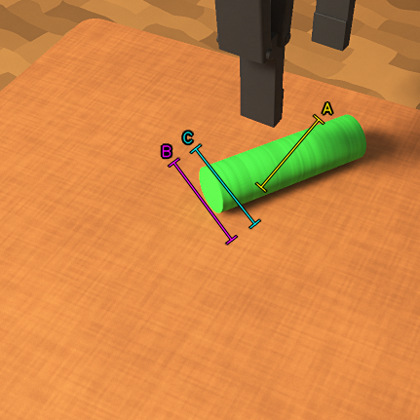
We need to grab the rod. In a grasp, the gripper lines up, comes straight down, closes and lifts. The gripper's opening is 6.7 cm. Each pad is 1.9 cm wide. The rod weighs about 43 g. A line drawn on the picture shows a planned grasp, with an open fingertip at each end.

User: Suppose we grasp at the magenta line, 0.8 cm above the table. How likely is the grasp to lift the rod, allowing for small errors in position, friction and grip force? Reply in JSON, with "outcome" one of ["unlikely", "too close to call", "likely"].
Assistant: {"outcome": "likely"}
